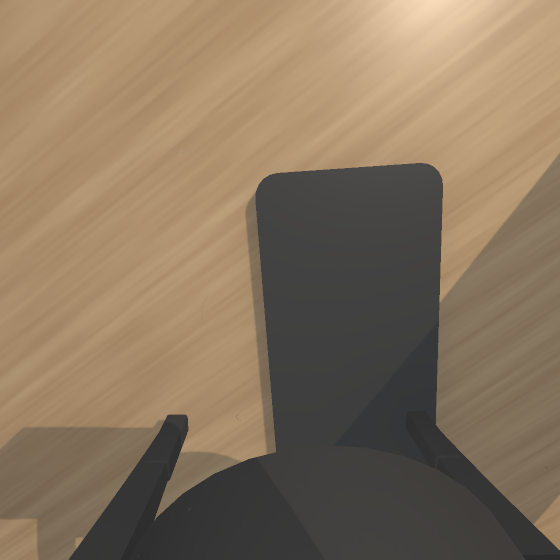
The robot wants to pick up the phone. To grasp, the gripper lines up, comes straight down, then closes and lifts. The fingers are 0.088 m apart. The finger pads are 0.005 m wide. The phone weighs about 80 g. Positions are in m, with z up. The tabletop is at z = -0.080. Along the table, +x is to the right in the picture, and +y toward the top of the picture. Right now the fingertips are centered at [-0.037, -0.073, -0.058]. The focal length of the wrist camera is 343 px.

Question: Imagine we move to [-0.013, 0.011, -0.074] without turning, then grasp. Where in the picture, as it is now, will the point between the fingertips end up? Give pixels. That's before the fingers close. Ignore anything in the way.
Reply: [358, 209]

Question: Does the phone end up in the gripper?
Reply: Yes.
